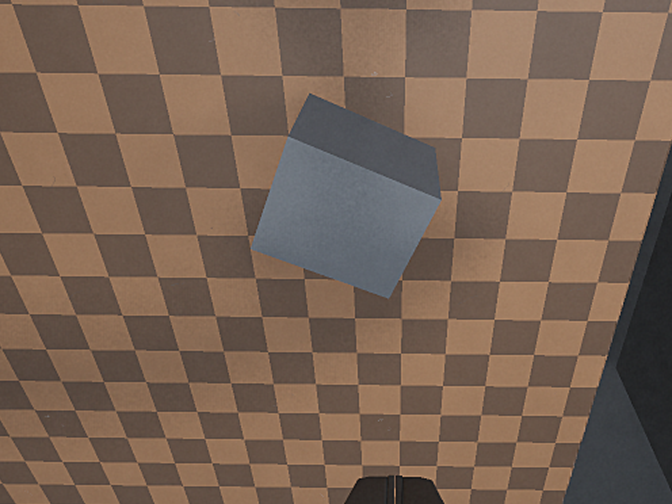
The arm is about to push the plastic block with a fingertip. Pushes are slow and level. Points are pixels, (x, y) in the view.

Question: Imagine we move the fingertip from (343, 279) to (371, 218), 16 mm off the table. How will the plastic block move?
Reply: It slides, and turns counterclockwise by about 25° (seen from above).
